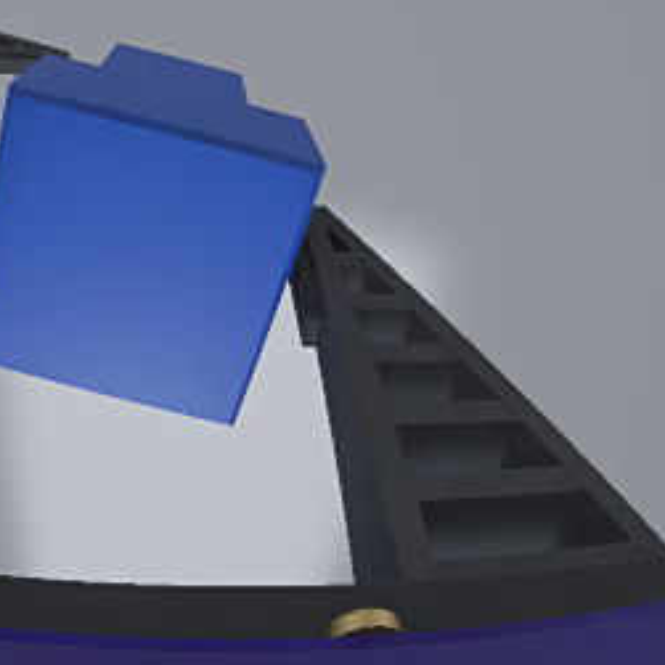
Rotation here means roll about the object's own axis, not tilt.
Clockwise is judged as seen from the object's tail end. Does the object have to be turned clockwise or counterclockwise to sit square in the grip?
Counterclockwise
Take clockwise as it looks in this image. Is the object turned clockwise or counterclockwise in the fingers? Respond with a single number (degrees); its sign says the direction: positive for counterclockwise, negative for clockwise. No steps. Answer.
-13
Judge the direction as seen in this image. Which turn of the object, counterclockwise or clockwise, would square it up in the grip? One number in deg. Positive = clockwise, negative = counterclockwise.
-13
